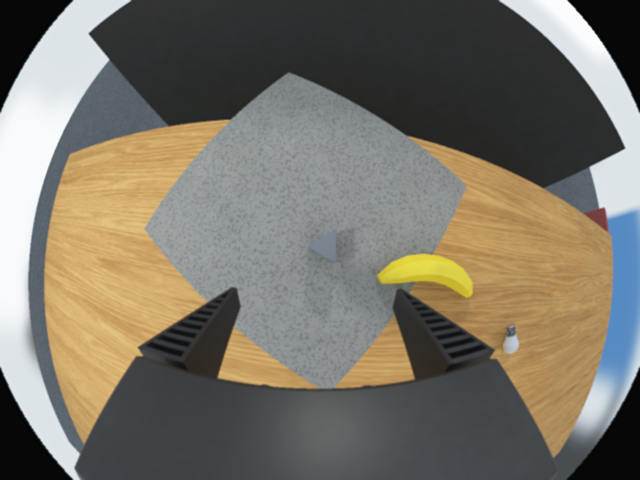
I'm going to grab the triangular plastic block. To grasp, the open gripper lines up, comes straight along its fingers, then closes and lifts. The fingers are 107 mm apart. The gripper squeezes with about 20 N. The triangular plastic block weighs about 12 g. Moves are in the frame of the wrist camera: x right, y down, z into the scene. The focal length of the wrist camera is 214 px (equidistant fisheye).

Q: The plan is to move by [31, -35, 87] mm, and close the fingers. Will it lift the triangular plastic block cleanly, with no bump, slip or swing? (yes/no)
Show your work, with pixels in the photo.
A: Open fingertips: [296, 243] and [395, 244]
Their height above the table: 15 mm
Way in: clear.
The fingers overlap it by 21 mm from their tips.
Width at the pads: 28 mm
Once gripped, the pads press on it head-on.
Weight: about 12 g
Center of mass: [325, 247]
The pads can hold that.
Answer: yes

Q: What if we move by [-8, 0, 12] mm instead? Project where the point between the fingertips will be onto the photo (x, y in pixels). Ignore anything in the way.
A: [305, 296]

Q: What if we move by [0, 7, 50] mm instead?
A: [317, 292]

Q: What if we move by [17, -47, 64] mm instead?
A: [336, 232]

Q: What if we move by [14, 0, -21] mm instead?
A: [341, 310]
